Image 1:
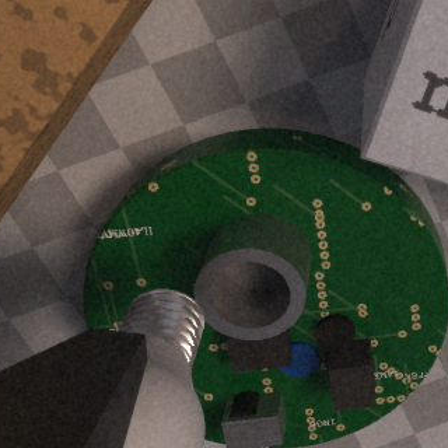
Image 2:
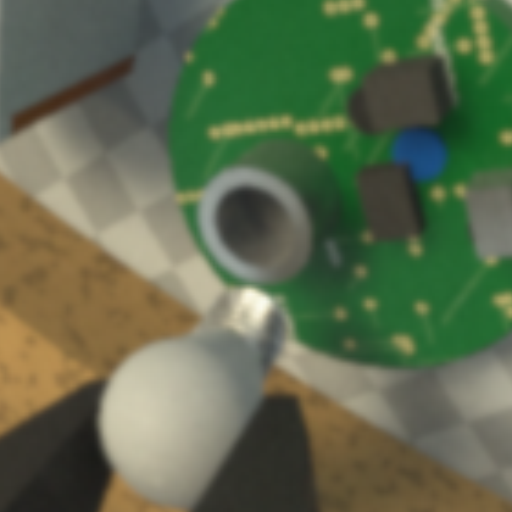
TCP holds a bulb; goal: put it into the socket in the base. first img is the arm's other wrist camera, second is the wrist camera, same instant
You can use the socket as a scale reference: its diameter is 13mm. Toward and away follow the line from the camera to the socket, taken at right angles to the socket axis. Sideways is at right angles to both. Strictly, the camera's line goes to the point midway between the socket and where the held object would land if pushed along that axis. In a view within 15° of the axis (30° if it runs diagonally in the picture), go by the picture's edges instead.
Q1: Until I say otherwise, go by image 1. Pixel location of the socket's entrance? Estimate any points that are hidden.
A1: [250, 295]
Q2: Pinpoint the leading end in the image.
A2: [166, 317]
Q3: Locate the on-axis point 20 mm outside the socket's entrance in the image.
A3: [230, 369]
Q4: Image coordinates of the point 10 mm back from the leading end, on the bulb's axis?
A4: [150, 360]
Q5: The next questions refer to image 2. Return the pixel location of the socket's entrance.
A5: [253, 227]
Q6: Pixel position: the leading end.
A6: [250, 321]
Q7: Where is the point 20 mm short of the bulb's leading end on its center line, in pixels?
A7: [199, 400]
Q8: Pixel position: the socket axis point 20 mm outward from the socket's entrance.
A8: [190, 291]
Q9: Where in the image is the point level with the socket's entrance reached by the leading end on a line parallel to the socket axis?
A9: [268, 300]
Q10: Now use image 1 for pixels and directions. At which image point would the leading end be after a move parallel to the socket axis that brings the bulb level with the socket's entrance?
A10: [176, 295]
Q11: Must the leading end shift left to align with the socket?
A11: No
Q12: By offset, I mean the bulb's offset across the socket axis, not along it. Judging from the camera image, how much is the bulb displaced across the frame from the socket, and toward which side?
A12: 11.2 mm toward the left
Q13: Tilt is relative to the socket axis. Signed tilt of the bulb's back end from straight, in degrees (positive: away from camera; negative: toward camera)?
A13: +4.4°
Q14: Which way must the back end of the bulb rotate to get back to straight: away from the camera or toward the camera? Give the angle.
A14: Toward the camera, 4.4°
